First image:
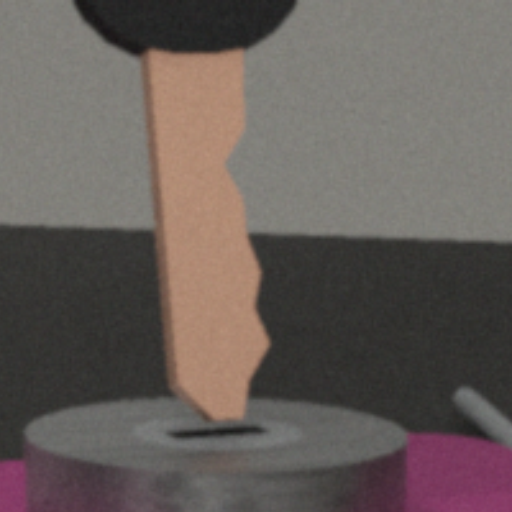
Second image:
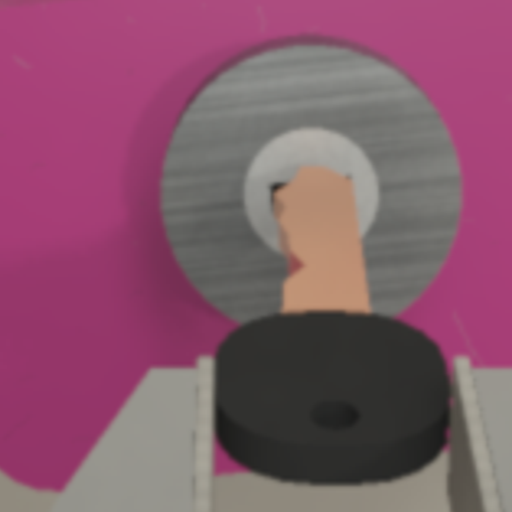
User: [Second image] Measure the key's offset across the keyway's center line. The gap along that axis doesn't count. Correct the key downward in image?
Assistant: Yes
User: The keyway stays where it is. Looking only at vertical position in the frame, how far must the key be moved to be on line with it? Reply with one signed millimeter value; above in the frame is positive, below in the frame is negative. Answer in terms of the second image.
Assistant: -2 mm
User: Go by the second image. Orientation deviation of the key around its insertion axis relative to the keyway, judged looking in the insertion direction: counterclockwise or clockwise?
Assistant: clockwise
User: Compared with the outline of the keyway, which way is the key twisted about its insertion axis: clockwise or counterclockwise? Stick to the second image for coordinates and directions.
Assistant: It's twisted clockwise.
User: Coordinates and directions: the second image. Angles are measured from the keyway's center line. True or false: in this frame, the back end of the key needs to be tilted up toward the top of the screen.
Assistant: True
